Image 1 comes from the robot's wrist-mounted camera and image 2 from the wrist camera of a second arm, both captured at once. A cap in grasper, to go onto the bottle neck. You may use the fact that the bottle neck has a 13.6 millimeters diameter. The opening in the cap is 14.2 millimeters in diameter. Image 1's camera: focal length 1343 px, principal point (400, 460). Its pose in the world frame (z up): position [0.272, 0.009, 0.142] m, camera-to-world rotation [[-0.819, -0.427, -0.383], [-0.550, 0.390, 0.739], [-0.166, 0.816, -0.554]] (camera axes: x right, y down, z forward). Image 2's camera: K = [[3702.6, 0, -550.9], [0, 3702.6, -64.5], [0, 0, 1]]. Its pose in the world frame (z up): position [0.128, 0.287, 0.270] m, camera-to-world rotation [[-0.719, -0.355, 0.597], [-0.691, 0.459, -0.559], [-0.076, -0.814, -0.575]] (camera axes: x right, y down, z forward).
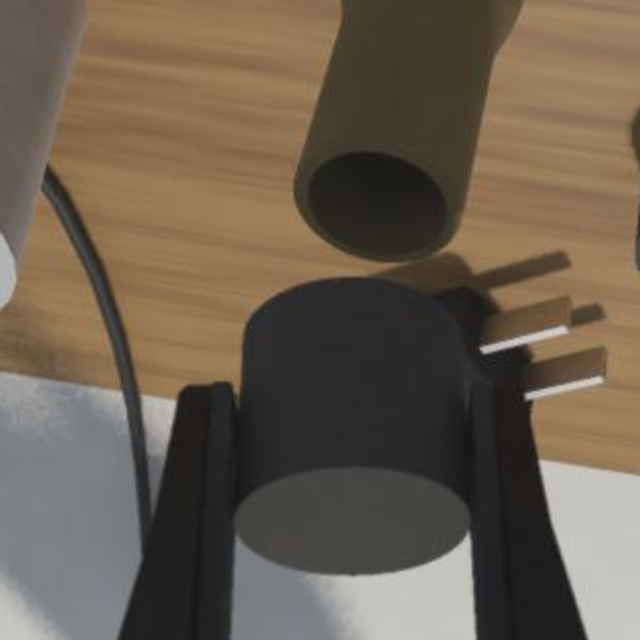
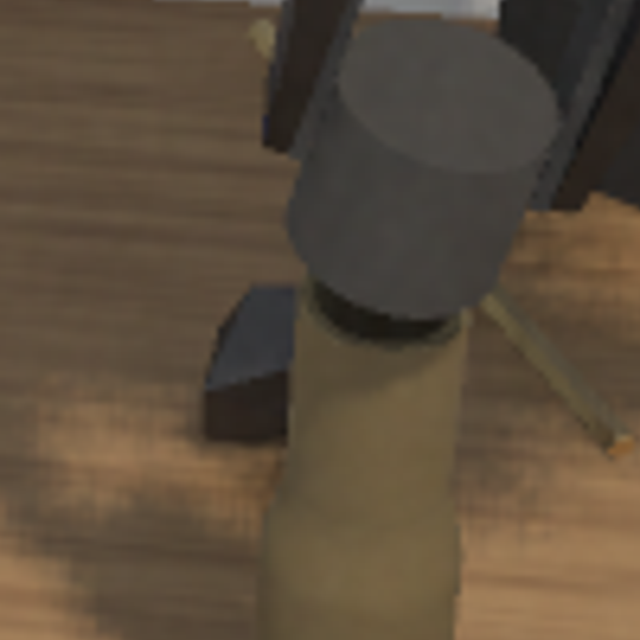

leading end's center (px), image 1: (352, 341)
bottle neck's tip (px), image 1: (377, 205)
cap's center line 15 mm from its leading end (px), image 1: (352, 512)
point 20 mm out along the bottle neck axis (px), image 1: (327, 406)
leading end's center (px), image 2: (391, 241)
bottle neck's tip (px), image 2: (384, 296)
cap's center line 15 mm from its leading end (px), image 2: (443, 104)
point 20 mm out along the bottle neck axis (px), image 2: (402, 102)
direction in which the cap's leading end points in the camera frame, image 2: [-0.10, 0.75, 0.66]
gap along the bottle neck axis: 9.9 mm
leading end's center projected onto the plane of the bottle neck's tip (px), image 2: (382, 337)
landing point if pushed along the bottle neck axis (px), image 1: (374, 248)
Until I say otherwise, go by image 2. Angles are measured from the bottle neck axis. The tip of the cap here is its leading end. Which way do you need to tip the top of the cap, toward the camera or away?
away
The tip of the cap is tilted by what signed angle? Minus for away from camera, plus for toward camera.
-3°
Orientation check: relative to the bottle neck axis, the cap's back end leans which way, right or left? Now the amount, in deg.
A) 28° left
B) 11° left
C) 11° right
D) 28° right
C
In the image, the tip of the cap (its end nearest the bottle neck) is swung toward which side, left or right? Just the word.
left
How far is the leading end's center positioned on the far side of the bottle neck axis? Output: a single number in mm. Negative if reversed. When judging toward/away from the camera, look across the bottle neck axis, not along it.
-4.9
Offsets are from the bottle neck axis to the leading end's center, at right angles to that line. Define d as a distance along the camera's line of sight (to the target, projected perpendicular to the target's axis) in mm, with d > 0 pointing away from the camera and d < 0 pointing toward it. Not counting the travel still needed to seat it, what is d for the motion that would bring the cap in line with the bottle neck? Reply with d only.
4.9
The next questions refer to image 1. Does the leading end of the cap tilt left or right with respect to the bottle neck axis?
left
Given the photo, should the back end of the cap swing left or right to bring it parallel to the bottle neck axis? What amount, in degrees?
left, 11°
